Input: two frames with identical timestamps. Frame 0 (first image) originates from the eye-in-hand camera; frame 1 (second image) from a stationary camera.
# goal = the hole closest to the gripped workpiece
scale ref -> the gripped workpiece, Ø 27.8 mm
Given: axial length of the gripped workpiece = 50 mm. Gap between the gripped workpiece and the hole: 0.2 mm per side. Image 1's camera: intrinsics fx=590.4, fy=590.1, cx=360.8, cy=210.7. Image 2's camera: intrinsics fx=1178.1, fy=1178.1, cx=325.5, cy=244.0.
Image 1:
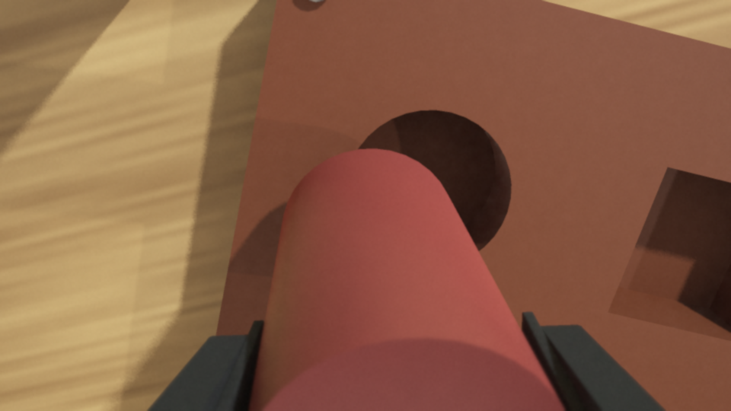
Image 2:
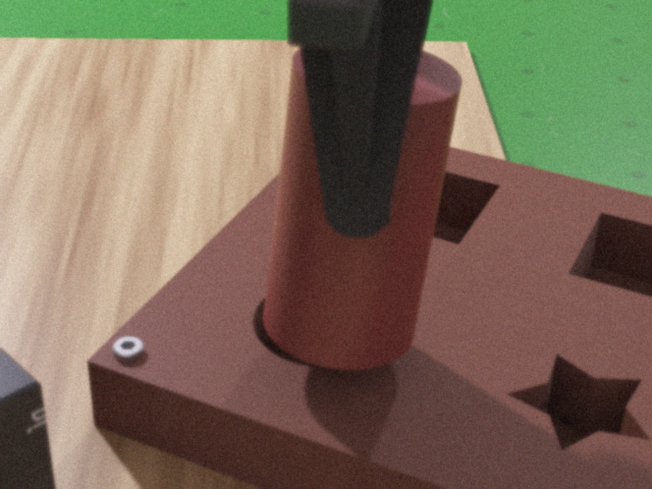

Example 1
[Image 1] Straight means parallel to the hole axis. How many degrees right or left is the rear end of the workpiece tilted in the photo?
4° right.
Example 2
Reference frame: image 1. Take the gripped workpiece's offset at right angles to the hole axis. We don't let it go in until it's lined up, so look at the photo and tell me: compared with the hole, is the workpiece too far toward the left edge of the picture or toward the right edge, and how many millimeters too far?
Toward the left edge, 10.3 mm
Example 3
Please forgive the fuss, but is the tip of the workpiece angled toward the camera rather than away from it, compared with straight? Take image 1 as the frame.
Yes
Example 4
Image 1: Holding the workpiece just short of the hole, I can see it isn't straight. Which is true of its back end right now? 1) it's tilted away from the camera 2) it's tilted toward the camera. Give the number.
1
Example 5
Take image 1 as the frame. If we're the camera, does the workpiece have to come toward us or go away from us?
toward us
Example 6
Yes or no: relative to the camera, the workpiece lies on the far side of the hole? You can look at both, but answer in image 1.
Yes
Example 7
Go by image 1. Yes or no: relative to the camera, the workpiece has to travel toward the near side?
Yes
